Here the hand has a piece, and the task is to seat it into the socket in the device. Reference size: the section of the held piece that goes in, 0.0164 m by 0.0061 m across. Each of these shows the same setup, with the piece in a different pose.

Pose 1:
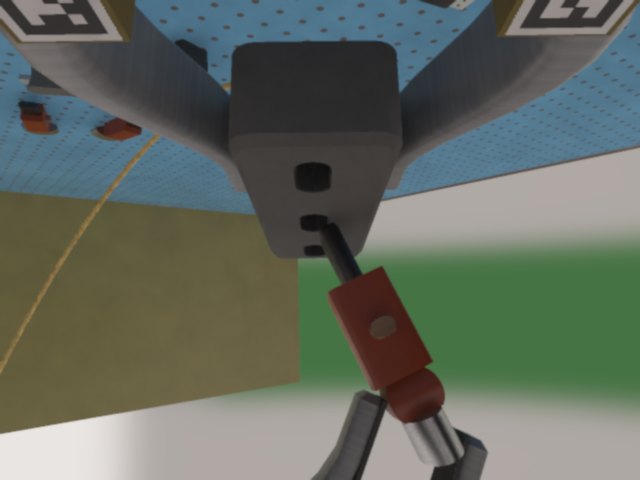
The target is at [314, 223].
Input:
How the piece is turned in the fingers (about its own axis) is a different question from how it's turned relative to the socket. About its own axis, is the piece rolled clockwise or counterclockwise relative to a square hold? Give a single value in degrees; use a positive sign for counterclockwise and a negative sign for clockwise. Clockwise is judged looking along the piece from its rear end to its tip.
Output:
4
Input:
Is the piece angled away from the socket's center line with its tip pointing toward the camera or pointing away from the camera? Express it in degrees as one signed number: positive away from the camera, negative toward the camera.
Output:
2
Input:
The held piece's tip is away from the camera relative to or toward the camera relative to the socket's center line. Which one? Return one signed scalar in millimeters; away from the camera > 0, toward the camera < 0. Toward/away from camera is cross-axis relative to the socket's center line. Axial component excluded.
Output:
0
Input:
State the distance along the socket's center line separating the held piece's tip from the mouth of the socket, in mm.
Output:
3 mm

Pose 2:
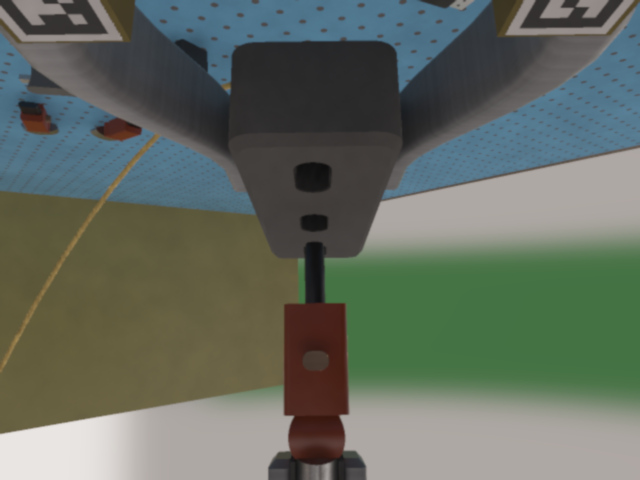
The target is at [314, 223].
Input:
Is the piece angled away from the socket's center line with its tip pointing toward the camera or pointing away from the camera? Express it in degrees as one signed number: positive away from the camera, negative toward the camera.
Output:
0
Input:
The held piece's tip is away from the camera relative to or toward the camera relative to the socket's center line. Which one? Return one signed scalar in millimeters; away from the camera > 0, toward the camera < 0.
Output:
0
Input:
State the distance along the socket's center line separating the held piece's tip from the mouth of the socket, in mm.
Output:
8 mm

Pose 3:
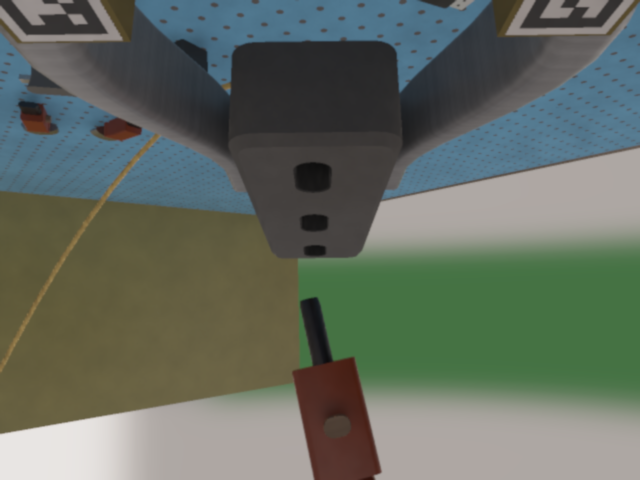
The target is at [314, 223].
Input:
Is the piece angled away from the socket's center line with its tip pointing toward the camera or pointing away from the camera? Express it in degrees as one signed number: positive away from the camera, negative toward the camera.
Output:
-1
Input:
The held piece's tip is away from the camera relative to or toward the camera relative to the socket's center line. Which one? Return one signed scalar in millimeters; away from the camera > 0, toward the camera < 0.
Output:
-1
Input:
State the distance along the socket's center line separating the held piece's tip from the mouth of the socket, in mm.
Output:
25 mm

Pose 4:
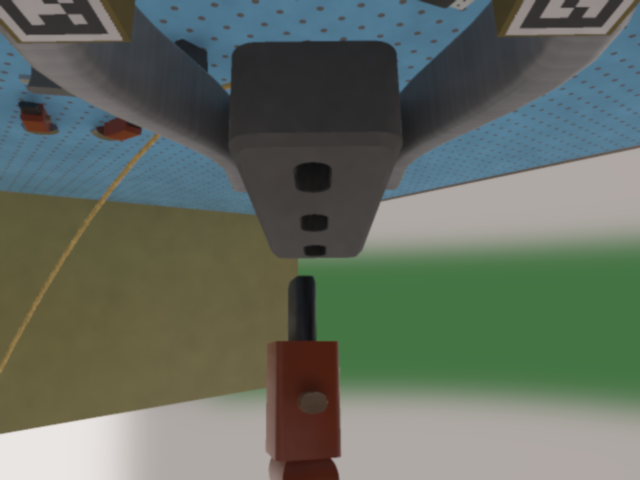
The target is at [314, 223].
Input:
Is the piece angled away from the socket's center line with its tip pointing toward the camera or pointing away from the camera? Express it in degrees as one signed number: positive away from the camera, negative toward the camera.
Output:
0
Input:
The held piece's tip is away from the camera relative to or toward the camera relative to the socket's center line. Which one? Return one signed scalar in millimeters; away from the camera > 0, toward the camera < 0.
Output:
-2
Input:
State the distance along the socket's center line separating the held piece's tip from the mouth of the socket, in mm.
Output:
18 mm

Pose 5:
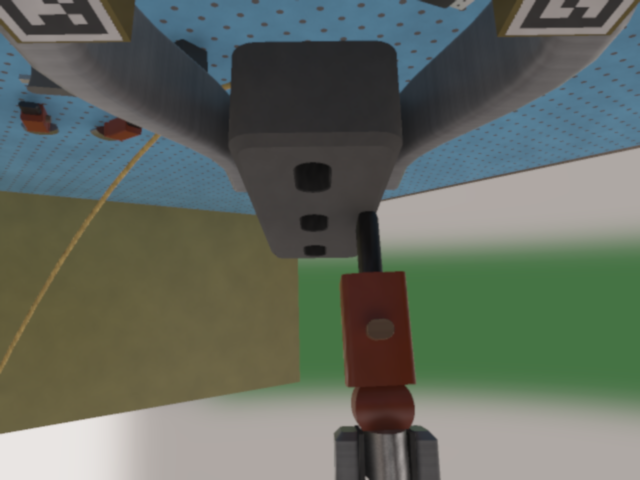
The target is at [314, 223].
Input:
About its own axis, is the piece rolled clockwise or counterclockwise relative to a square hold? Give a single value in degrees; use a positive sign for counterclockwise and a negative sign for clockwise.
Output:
0
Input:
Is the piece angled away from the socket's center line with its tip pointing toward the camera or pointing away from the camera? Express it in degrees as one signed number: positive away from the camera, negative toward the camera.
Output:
1
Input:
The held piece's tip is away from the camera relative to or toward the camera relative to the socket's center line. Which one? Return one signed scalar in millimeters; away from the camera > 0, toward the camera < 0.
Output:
-5
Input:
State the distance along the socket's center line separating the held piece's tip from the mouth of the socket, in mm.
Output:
0 mm

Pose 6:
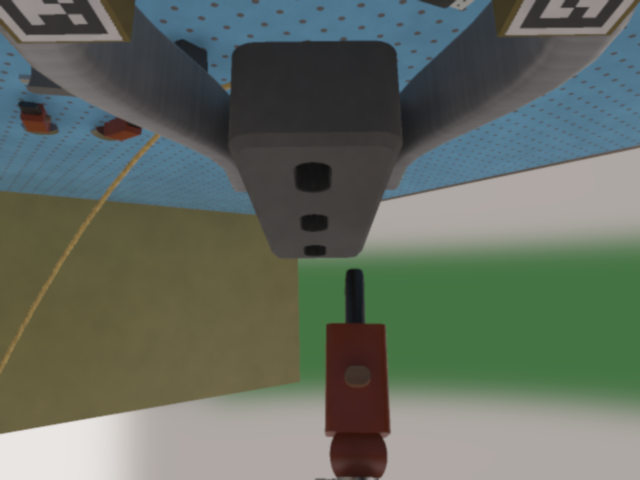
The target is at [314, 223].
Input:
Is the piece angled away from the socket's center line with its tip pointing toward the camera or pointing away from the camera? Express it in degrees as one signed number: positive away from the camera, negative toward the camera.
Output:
12
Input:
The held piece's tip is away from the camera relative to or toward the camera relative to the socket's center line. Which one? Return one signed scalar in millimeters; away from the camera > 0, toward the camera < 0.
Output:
12
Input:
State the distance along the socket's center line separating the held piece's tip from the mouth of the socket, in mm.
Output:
15 mm

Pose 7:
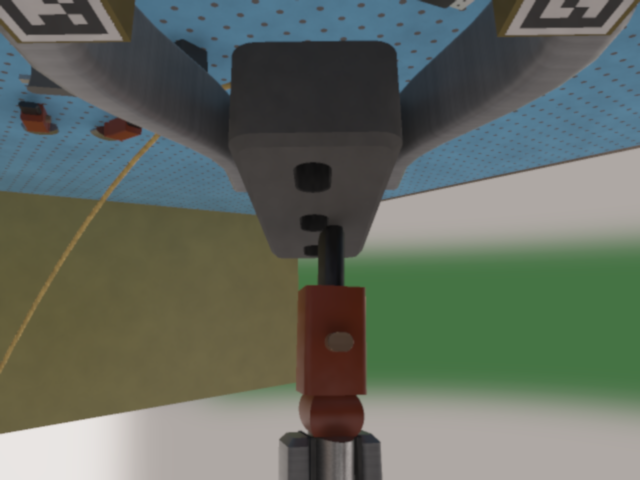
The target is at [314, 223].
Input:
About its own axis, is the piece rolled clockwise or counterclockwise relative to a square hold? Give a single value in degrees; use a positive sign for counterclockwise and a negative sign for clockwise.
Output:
3
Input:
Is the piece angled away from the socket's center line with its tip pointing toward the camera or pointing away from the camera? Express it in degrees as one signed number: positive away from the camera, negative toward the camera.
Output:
-2
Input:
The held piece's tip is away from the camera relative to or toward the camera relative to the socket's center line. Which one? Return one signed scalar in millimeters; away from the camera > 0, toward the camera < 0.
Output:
0
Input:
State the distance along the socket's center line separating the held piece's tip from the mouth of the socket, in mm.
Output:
2 mm

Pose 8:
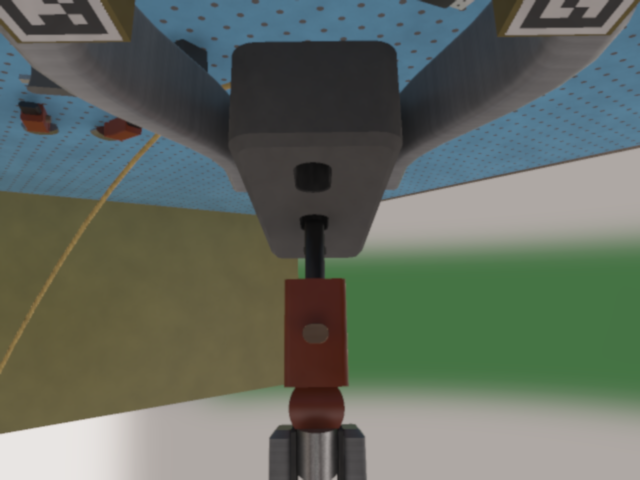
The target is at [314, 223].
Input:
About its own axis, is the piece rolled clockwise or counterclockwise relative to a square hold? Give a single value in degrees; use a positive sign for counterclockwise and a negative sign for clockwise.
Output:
0
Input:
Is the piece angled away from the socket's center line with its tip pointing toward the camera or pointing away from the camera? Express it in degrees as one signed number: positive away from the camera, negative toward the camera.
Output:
0
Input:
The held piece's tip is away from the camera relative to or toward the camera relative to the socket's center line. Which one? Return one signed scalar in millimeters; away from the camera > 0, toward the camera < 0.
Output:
1
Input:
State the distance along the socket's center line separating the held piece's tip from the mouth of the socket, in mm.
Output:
0 mm
